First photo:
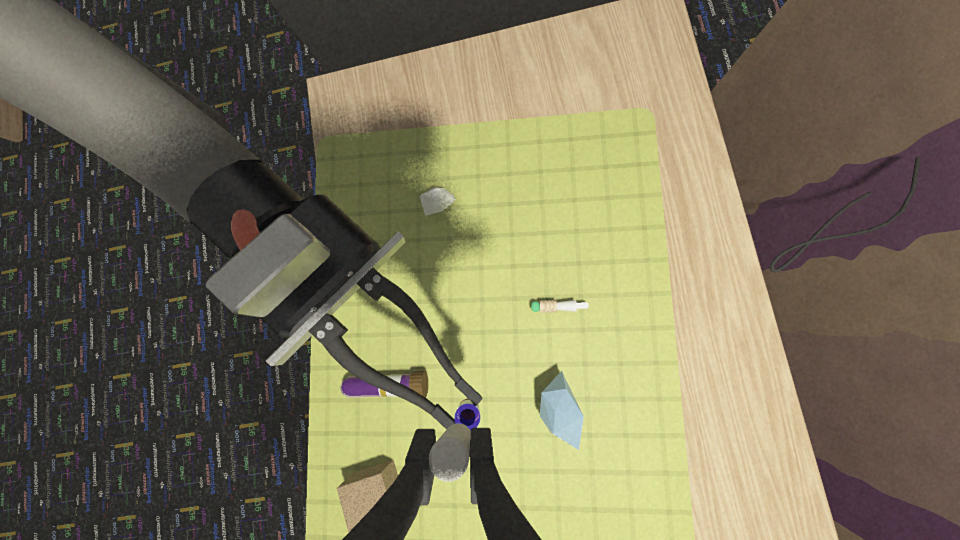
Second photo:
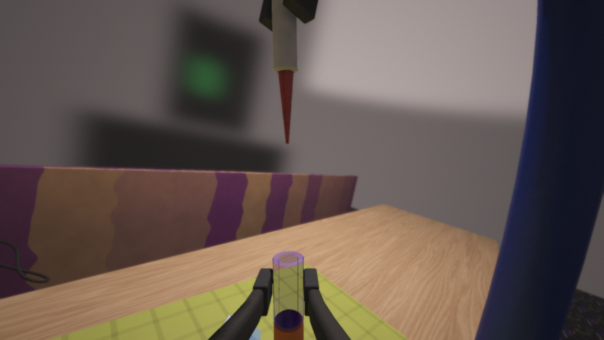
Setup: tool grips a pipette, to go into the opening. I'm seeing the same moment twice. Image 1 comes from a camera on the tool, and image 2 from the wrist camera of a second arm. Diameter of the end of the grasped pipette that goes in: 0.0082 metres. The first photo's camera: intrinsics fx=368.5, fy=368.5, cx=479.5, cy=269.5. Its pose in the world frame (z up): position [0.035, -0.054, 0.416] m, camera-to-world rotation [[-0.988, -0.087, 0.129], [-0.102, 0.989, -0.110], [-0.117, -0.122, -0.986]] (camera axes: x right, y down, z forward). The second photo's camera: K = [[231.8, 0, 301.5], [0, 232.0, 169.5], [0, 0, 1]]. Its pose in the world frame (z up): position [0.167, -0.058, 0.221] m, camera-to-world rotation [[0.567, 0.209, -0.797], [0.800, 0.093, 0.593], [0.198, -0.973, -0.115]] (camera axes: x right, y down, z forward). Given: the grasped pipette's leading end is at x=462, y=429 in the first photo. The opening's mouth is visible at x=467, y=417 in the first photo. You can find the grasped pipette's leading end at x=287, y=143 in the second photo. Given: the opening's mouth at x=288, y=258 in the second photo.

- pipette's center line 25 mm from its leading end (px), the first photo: x=459, y=435
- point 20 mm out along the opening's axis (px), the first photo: x=466, y=421
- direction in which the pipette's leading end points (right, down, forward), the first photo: [0.01, 0.30, 0.95]
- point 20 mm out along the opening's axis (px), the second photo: x=288, y=224
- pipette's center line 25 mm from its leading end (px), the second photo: x=286, y=95
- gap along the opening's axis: 65.3 mm
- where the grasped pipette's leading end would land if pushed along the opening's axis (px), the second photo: x=288, y=259
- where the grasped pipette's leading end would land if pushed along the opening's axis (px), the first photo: x=465, y=415

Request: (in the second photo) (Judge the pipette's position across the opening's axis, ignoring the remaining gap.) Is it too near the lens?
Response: Yes

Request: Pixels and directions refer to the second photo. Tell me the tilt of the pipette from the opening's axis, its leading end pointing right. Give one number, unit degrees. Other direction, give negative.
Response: 1

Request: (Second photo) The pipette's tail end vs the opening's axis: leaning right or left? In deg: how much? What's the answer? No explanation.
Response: 1 deg left

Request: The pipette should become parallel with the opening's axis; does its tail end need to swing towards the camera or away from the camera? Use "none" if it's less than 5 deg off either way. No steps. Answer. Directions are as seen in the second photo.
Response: none

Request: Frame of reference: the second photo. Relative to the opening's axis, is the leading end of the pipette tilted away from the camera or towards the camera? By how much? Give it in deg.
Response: 2 deg away
